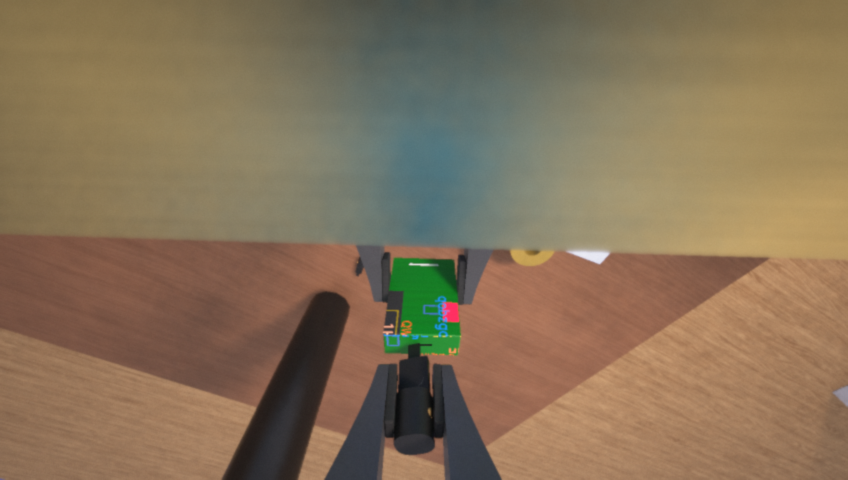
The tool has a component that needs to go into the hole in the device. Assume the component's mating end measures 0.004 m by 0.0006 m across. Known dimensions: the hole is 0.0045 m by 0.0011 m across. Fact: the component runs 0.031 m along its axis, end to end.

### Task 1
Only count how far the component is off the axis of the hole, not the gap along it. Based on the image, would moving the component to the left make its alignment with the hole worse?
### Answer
Yes
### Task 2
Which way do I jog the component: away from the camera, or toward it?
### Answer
away
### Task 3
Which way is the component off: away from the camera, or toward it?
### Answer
toward
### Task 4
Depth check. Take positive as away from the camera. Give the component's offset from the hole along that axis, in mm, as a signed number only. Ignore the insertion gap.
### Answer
-1
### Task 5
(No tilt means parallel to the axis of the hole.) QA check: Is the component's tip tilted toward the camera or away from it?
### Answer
The tip is tilted 5° away from the camera.
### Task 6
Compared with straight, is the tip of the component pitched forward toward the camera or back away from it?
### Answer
The tip is pitched back away from the camera.
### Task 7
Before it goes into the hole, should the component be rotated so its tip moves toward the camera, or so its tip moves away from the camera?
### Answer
It should be rotated so its tip moves toward the camera.
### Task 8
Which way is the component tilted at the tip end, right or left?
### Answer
Left
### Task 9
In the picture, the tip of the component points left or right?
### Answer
left
